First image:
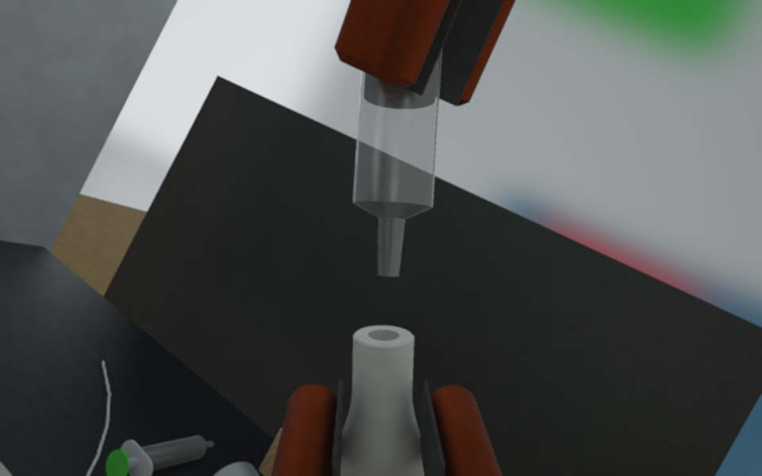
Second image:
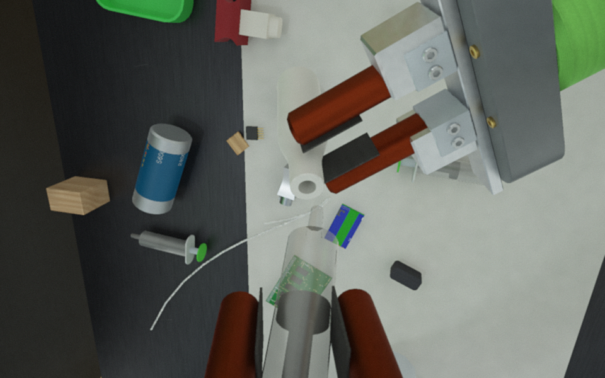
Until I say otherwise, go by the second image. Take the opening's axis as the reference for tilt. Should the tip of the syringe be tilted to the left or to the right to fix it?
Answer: The tip should be tilted to the left.
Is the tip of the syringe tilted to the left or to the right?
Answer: The tip is tilted to the right.
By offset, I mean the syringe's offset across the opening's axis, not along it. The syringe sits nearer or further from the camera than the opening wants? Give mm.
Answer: Nearer, 2 mm.
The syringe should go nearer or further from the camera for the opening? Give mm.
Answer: Further, 2 mm.
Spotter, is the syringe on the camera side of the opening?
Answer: Yes
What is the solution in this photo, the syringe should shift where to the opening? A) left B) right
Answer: A
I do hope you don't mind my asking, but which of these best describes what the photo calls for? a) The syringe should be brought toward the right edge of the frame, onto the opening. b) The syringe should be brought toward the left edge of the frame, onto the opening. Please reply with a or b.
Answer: b
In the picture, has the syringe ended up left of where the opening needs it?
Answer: No
